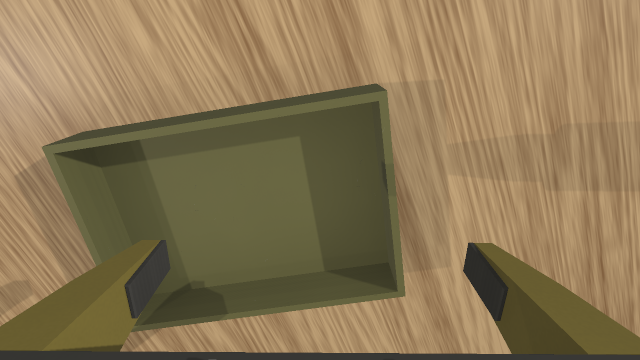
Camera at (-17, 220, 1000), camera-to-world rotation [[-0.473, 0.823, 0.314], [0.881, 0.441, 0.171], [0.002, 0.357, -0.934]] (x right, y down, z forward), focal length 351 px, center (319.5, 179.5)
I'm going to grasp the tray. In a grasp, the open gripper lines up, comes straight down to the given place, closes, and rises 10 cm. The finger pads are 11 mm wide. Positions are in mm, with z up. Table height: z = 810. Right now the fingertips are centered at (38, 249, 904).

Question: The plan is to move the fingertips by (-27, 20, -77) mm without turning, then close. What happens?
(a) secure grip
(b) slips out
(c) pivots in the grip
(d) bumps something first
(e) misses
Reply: a
